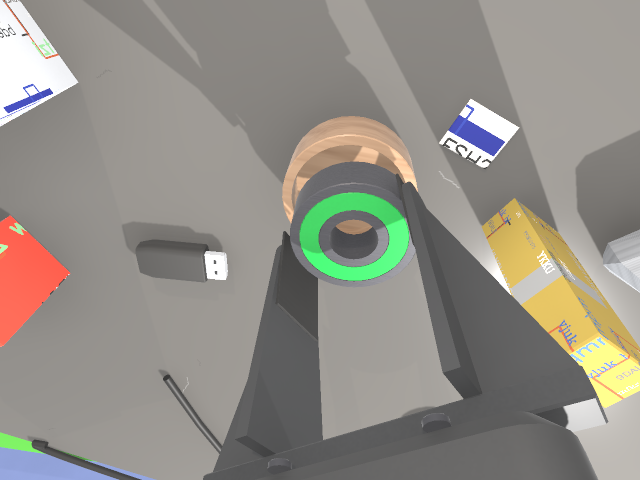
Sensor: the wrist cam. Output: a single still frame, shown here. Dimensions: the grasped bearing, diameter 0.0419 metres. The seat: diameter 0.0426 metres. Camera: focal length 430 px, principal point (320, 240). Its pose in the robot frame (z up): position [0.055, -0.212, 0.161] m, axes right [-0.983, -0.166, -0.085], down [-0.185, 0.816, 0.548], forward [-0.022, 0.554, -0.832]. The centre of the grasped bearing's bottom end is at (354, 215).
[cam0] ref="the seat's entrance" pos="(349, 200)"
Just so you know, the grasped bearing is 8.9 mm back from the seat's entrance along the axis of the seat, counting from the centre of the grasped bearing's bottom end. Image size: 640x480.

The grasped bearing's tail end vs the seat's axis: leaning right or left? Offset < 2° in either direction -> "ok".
ok

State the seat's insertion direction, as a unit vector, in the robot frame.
[0.00, 0.00, -1.00]

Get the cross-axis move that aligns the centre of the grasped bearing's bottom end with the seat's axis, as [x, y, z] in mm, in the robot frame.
[2.3, -1.0, 0.0]
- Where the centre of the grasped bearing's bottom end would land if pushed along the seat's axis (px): (354, 203)

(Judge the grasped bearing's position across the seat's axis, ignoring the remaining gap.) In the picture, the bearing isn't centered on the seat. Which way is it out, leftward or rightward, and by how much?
Rightward, 2.1 mm

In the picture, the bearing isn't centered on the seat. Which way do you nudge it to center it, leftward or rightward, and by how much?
Leftward, 2.1 mm
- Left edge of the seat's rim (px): (291, 197)
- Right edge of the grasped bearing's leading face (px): (414, 218)
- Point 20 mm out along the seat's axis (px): (347, 229)

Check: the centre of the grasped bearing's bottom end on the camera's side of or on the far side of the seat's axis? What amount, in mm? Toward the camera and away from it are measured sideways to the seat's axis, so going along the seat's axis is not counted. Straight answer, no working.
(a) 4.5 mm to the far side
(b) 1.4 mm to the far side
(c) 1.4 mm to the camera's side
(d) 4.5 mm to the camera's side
b

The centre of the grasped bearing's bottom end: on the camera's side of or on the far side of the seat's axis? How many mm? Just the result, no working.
Far side, 1.4 mm

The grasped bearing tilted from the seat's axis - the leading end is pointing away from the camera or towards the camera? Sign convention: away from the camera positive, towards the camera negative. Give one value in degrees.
-3

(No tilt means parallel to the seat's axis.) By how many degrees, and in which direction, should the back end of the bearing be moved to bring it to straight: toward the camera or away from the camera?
3°, toward the camera
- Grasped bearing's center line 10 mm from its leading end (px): (353, 232)

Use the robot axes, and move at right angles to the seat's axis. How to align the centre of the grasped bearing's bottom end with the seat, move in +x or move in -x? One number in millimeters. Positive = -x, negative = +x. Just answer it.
-2.3
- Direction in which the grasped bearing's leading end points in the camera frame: [0.07, -0.59, 0.80]

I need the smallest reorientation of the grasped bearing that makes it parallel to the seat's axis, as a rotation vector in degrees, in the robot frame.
[3, 1, 0]
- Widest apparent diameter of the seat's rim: 116 px
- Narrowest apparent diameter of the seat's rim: 102 px
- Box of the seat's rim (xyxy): [291, 145, 407, 247]

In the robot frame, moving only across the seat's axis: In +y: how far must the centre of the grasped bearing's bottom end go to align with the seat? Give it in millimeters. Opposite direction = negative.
-1.0
